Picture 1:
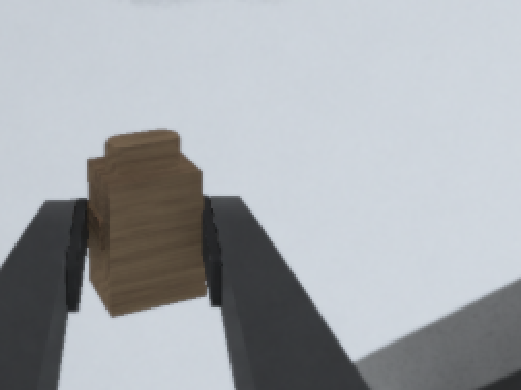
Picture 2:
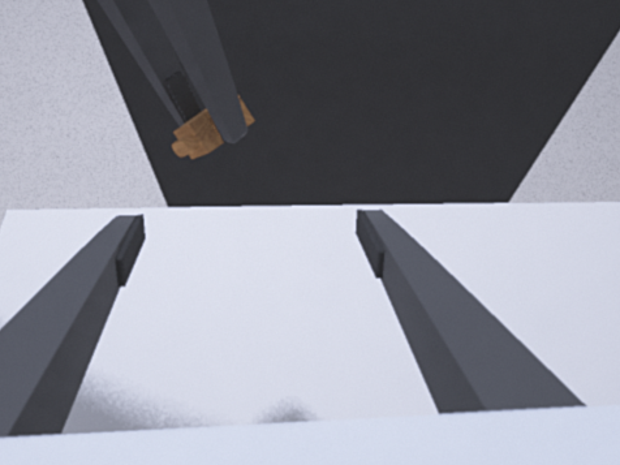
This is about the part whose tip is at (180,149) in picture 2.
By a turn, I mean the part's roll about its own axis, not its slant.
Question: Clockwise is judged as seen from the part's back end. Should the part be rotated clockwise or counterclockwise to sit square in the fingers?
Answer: Counterclockwise

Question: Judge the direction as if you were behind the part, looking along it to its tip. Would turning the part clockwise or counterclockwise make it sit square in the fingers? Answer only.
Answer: Counterclockwise

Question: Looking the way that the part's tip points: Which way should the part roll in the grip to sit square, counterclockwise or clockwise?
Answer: Counterclockwise

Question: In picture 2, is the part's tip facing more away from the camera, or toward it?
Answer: Toward
